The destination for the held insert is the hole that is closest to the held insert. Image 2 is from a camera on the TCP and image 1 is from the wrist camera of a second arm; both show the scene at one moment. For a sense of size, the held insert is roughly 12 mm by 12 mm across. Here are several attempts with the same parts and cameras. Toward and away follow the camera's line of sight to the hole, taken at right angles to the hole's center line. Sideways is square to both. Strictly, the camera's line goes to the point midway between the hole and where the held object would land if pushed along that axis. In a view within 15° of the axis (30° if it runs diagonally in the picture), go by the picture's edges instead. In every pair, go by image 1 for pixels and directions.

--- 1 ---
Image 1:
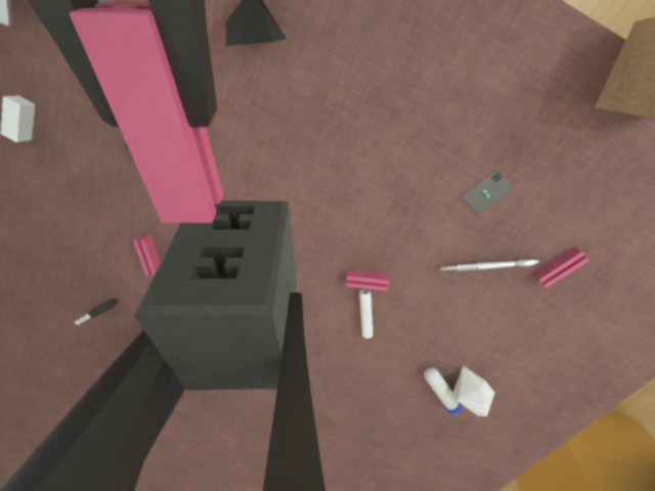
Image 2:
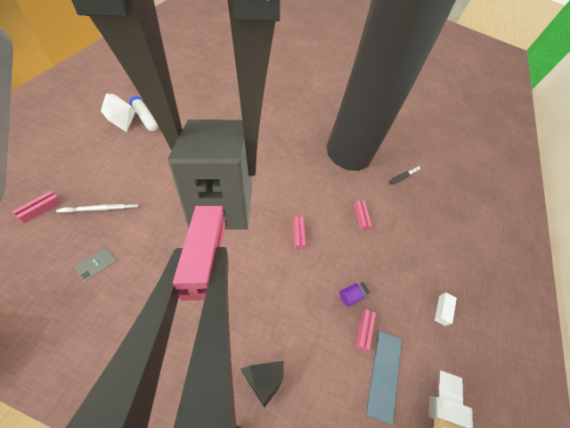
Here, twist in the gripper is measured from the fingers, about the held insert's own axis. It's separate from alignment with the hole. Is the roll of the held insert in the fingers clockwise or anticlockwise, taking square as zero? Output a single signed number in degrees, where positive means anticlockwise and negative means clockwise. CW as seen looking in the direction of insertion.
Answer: 0
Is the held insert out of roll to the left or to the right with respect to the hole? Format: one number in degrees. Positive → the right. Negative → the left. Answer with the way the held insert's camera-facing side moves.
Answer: 0
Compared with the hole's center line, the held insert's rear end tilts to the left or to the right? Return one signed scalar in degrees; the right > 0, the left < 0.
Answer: 0
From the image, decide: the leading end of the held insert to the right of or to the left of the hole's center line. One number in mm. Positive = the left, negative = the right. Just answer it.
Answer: +1
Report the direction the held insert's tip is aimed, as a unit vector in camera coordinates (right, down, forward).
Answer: [-0.02, 0.73, 0.69]

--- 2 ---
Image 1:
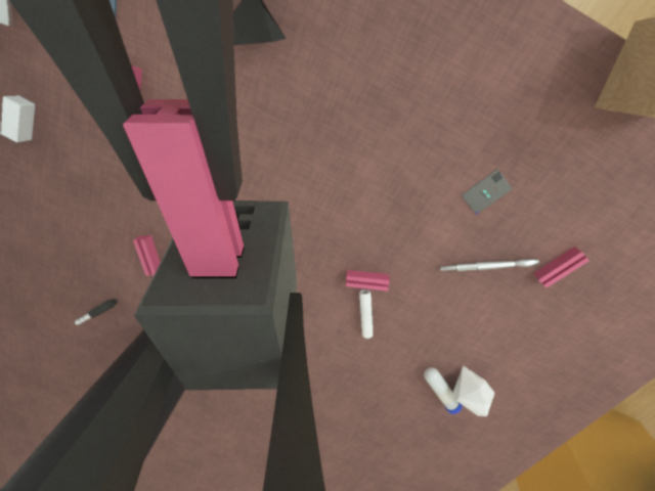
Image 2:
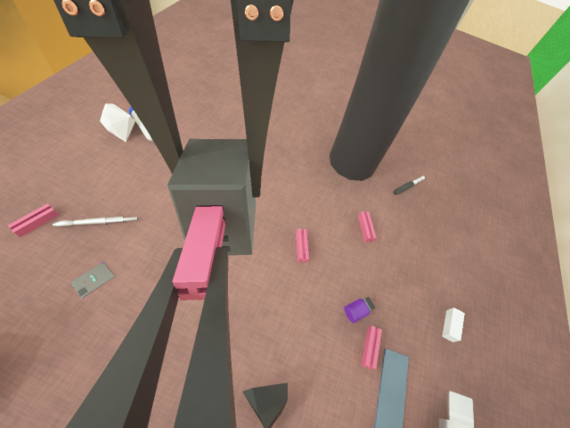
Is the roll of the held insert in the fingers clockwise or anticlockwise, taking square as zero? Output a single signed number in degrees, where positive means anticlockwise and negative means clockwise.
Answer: 0
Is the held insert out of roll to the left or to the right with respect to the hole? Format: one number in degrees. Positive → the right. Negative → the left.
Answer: 0
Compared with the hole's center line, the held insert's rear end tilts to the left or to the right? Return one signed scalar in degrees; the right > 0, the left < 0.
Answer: 0
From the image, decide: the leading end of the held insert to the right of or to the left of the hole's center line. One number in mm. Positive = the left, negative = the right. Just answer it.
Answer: 0
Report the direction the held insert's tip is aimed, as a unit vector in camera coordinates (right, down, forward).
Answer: [-0.02, 0.72, 0.70]

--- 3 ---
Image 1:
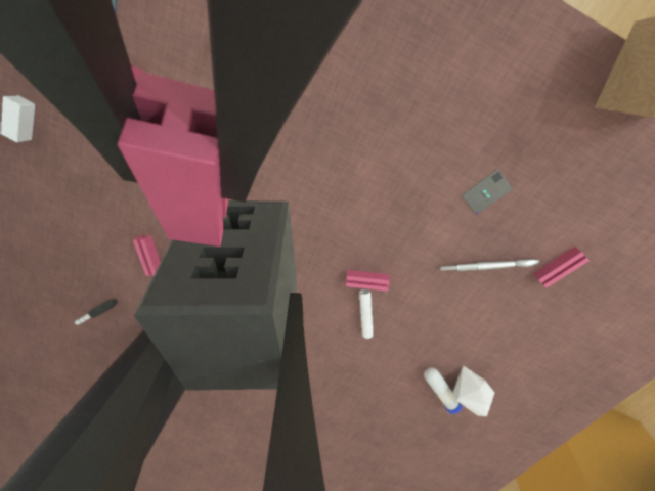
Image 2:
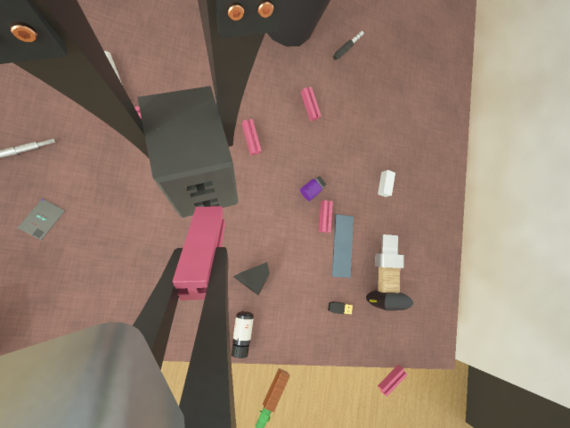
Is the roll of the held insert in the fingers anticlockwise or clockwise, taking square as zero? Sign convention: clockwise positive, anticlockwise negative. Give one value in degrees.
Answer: 0
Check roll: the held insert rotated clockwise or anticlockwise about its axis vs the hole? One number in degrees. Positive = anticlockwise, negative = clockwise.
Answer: 0
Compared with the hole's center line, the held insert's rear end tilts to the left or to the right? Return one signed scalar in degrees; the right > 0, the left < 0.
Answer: +3
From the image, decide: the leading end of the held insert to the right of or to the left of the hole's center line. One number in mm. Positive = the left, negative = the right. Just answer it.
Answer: +1
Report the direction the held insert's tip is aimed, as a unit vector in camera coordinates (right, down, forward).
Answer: [-0.31, 0.27, 0.91]
